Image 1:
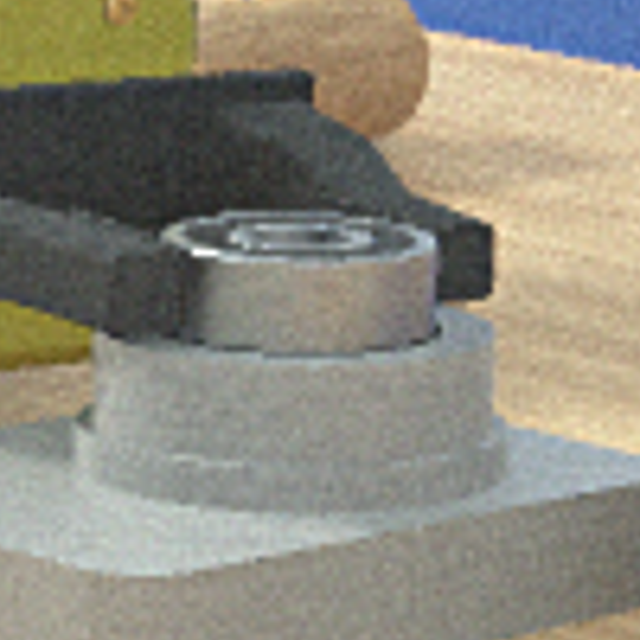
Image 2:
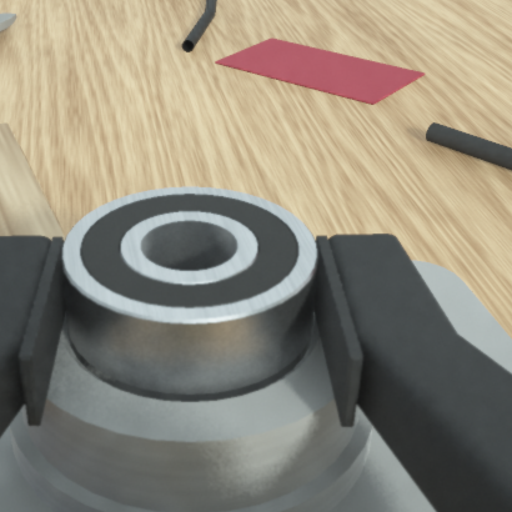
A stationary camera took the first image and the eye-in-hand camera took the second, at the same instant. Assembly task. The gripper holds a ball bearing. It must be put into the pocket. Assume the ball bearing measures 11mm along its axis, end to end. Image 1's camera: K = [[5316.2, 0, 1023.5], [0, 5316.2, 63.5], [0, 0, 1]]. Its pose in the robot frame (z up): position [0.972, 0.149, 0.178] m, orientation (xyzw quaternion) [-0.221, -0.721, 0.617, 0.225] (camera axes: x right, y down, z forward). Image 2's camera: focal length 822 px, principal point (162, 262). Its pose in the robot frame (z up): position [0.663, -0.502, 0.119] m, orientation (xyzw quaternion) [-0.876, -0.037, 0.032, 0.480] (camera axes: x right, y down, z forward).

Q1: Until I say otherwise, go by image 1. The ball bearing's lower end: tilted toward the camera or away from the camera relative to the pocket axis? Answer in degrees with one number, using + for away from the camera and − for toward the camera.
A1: 0
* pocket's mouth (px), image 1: (297, 326)
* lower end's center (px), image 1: (297, 325)
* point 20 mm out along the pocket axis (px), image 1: (302, 164)
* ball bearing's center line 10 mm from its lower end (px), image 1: (300, 244)
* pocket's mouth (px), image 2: (189, 314)
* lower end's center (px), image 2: (189, 312)
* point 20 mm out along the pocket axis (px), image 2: (188, 183)
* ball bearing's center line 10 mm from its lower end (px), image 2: (189, 250)
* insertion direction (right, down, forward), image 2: [0.02, 0.84, 0.54]
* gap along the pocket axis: 0 mm
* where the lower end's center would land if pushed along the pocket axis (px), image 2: (189, 313)
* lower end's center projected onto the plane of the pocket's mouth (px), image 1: (297, 326)
